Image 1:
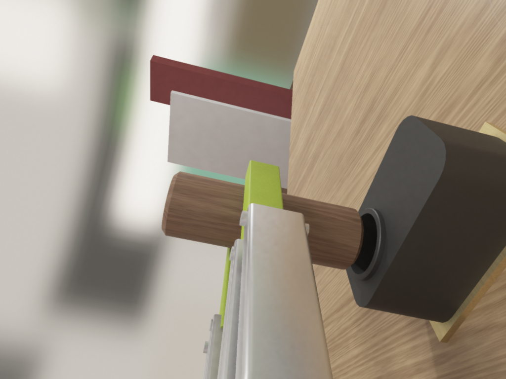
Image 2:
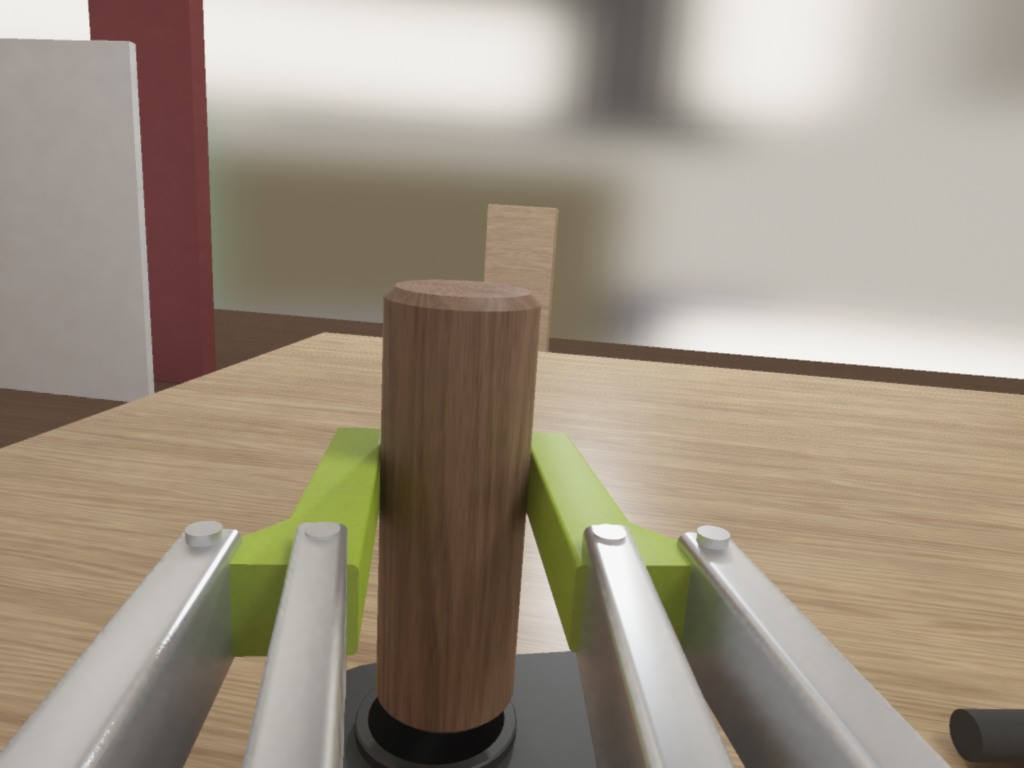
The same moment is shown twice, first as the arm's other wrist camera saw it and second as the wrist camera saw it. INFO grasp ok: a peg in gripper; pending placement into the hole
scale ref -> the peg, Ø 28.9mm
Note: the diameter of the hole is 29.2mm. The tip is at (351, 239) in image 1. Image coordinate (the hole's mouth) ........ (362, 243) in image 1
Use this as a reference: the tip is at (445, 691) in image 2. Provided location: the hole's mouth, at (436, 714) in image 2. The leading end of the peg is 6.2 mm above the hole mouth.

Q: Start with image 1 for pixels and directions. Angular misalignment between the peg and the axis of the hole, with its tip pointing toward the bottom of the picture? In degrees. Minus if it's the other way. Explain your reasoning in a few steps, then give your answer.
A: Tip at (351, 239)
50 mm back along its center line: (247, 218)
If it were straight, that would be at (247, 217)
The difference has a component of 1.0 px toward the bottom of the picture
At about 2.21 px/mm, that's 1.0 / 2.21 = 0.5 mm
Its rear end leans asin(0.5 / 50) = 1° that way, so its tip points toward the top of the picture
=> -1
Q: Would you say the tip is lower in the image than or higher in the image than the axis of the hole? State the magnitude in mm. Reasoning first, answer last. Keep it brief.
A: Tip at (351, 239), hole at (362, 243)
Gap along the axis ≈ 6.2 mm
Pushed straight in, it lands at (363, 242)
Its miss has a component of 1.5 px toward the top of the picture
Scale that way ≈ 2.13 px/mm
Offset = 1.5 / 2.13 = 0.7 mm
=> higher, 0.7 mm
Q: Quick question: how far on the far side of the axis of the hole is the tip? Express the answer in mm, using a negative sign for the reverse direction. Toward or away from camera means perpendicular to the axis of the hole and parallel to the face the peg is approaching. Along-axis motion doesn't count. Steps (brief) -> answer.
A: Image 1: tip at (351, 239), hole at (362, 243)
Image 2: tip at (445, 691), hole at (436, 714)
Let g be the gap along the axis, d the offset away from image 1's camera, and s the offset downward in image 1
s ≈ -0.7 mm
In image 1 it looks 5.1 mm out along the axis: 0.92 g + 0.4 d = 5.1
In image 2 it looks 1.5 mm across the axis (right is positive): -0.65 d - 0.76 s = 1.5
Solving: g = 6.2 mm, d = -1.5 mm
=> -1.5
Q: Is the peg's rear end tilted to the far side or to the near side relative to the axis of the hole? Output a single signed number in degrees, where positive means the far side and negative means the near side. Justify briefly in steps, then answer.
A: If it were straight, the peg would be seen about 68° from end-on
It's seen about 67° from end-on
Its rear end leans 68 - 67 = 1° to the near side, so its tip points to the far side
=> -1
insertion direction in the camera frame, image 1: [0.97, 0.22, 0.10]
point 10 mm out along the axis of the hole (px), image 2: (438, 673)
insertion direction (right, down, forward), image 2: [-0.06, 0.97, 0.23]
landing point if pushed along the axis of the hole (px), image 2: (444, 717)
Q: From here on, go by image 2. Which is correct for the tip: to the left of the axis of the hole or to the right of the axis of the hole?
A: right
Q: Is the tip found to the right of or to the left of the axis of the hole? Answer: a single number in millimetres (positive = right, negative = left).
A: 1.5
